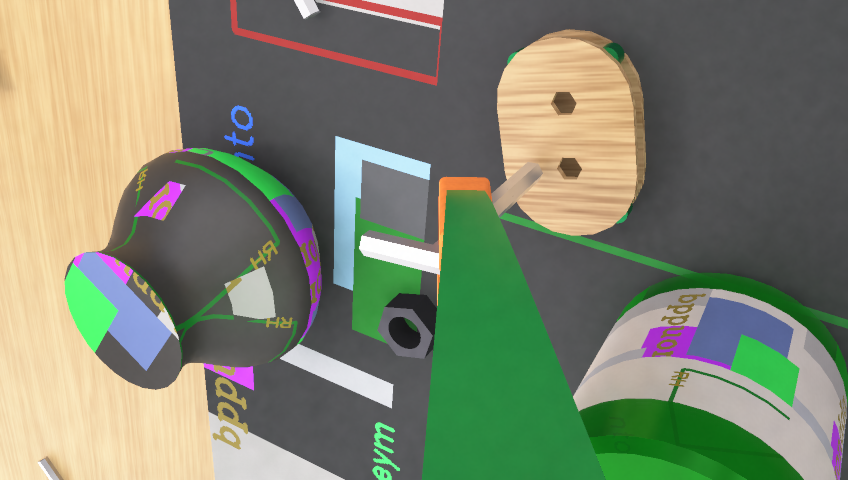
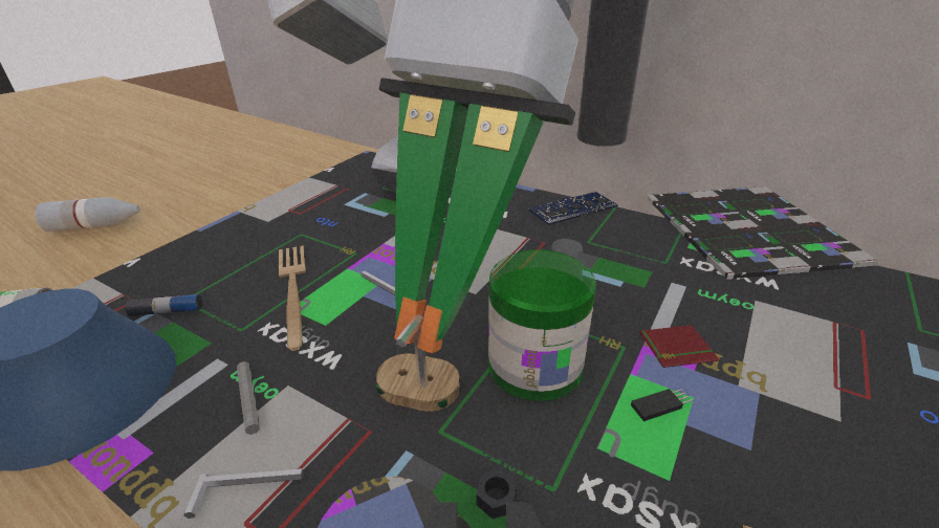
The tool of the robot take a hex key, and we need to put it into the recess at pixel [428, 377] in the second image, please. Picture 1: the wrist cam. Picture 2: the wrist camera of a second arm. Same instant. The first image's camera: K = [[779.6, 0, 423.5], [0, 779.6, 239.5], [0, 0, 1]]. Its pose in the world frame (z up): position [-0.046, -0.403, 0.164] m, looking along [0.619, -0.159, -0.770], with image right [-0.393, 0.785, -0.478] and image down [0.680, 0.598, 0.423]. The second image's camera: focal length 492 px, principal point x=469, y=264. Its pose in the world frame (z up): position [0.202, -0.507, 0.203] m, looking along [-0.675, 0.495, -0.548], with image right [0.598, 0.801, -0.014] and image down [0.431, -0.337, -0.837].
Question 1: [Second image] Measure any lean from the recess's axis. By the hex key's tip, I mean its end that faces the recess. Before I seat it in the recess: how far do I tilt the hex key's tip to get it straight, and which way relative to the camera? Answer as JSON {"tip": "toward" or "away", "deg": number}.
{"tip": "toward", "deg": 2}
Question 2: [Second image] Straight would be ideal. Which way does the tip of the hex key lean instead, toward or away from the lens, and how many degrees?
Away from the lens, 2°
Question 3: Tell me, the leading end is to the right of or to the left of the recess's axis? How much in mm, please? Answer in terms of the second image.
left, 3.2 mm
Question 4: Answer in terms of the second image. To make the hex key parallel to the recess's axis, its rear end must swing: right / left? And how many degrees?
0 deg
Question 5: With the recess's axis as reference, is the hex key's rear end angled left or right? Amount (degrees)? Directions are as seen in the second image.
0 deg
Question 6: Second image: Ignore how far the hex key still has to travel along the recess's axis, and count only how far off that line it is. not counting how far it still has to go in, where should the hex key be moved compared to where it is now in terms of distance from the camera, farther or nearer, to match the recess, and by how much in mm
farther, 6.8 mm
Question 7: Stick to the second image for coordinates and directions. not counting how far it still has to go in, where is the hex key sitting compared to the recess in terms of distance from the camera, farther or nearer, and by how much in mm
nearer, 6.8 mm
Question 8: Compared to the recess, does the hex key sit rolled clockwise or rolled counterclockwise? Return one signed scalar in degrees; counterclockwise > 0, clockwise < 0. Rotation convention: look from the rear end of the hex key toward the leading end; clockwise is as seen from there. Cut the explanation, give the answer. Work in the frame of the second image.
-7
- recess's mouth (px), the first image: x=569, y=168
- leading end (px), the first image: x=533, y=171
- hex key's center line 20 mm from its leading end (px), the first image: x=494, y=207
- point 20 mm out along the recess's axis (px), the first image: x=536, y=203
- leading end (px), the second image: x=423, y=384
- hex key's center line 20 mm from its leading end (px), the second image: x=420, y=357
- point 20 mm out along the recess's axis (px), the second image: x=426, y=350
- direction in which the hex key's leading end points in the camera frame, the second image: [0.01, 0.81, 0.58]
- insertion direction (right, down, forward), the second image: [0.01, 0.84, 0.55]
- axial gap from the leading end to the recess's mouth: 2.6 mm
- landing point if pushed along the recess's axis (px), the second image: x=423, y=387
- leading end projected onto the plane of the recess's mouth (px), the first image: x=537, y=167
